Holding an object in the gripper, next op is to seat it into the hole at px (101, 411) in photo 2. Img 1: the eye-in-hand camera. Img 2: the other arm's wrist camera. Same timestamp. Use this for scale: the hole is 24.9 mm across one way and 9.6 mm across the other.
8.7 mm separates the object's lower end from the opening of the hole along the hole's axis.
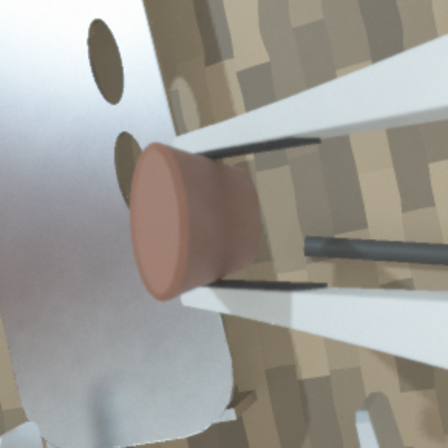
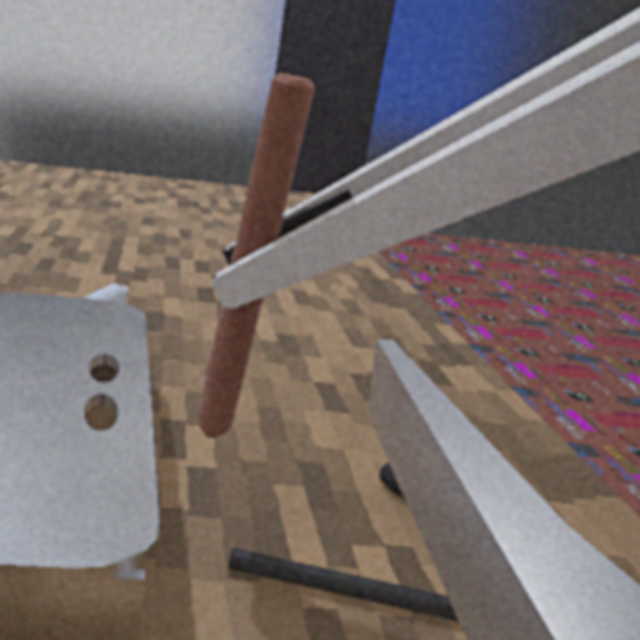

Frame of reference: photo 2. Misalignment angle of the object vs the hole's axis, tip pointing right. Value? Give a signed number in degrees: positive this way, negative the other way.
-5
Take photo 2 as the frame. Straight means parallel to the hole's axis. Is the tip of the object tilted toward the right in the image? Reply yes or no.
no
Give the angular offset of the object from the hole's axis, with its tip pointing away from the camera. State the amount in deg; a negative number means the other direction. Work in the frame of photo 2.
1
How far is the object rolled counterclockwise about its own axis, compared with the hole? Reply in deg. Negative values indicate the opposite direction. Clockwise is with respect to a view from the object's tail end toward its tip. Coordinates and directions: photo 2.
-11
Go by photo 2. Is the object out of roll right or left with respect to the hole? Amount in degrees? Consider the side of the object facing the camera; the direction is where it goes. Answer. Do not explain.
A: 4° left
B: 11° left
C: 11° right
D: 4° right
B
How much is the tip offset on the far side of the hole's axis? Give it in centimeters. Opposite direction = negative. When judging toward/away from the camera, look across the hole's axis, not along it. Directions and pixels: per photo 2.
-1.71
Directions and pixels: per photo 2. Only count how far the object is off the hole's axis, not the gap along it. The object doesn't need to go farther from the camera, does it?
Yes, it does.
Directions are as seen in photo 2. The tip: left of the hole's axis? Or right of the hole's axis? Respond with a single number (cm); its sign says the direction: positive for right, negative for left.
3.00
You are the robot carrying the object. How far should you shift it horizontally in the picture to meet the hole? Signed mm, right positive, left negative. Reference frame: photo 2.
-30.0 mm
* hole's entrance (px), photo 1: (133, 175)
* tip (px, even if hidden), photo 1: (242, 218)
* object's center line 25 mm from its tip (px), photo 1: (224, 219)
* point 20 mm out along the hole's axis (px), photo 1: (103, 172)
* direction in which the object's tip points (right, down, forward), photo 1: [0.31, -0.04, 0.95]
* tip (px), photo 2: (214, 419)
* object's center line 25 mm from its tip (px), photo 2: (236, 327)
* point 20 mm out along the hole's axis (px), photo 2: (106, 343)
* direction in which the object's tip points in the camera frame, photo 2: [-0.19, 0.90, 0.40]
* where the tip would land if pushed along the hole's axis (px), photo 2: (210, 450)
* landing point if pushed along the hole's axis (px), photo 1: (250, 218)
